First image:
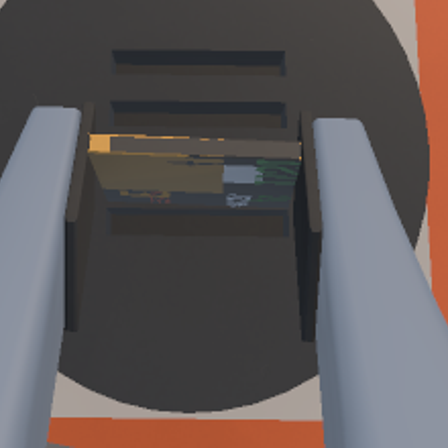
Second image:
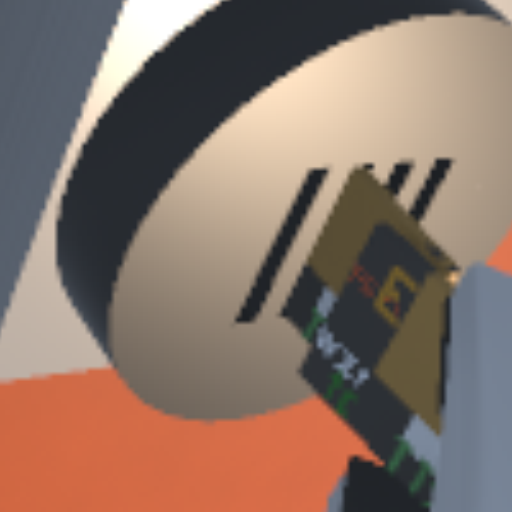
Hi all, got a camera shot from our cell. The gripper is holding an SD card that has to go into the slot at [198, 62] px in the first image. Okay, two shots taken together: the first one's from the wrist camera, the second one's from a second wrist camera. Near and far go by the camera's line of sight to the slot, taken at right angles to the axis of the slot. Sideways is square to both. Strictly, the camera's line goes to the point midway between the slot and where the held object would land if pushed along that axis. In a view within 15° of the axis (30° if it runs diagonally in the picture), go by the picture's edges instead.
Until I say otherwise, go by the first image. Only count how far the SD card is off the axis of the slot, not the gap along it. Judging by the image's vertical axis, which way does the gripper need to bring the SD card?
Up

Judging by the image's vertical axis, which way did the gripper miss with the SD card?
Down

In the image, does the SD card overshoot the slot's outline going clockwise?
Yes.

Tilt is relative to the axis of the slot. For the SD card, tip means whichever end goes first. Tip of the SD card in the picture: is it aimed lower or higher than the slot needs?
lower

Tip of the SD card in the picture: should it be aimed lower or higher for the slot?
higher

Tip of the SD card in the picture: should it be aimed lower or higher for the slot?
higher
